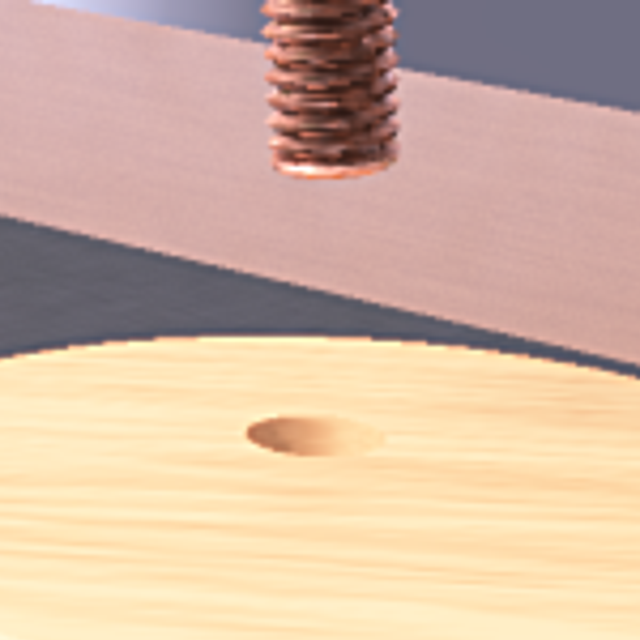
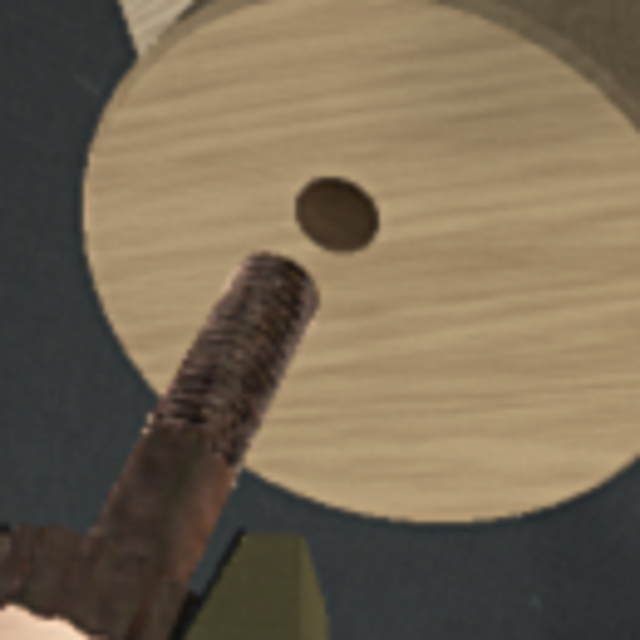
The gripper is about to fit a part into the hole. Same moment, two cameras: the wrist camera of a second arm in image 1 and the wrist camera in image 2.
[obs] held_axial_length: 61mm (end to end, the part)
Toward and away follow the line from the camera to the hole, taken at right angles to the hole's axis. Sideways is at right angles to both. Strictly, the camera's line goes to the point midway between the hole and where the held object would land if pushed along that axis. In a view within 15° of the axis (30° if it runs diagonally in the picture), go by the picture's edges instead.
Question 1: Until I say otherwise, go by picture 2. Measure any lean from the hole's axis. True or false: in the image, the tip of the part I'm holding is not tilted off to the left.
True
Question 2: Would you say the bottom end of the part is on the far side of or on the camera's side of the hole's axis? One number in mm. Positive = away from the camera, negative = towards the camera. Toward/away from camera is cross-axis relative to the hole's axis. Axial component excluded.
-3.7
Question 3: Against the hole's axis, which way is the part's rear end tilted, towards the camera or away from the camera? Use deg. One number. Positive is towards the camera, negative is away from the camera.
-5
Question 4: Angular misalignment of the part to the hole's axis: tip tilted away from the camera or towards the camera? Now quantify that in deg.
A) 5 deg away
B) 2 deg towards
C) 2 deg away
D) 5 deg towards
D
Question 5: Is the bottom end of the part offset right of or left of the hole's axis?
Left
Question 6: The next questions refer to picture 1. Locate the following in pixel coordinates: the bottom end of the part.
(335, 162)
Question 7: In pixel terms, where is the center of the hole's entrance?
(316, 435)
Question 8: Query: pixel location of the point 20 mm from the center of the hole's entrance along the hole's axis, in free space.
(328, 214)
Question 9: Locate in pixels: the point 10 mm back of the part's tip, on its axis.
(331, 46)
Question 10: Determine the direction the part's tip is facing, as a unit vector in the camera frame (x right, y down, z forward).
[0.06, 0.85, 0.53]
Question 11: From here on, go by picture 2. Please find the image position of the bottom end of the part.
(278, 287)
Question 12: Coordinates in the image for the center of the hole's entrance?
(336, 215)
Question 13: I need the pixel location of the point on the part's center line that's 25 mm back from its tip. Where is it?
(202, 429)
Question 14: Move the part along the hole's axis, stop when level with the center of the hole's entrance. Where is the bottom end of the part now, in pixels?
(329, 188)
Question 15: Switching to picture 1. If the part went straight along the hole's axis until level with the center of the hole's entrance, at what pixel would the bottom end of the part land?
(321, 421)
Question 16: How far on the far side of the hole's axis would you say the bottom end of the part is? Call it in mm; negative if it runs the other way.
+4.6
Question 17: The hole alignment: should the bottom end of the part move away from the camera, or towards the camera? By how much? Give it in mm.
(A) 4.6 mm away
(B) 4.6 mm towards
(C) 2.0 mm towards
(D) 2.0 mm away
B
